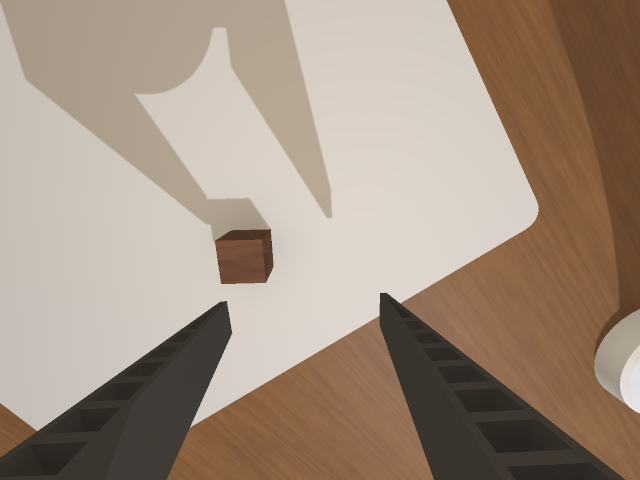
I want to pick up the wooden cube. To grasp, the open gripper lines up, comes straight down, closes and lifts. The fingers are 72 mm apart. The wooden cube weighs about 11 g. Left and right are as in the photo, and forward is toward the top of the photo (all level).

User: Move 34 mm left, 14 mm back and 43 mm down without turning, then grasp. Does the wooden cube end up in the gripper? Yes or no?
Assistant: No

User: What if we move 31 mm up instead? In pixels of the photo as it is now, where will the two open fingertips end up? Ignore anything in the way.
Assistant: [199, 367] and [401, 356]

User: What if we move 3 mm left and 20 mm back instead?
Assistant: [227, 353] and [370, 346]

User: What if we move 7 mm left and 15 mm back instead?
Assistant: [218, 344] and [364, 336]

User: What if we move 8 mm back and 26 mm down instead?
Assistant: [246, 304] and [368, 297]

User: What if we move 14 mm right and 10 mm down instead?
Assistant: [262, 305] and [401, 297]

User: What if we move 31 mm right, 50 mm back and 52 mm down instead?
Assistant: [302, 337] and [400, 332]
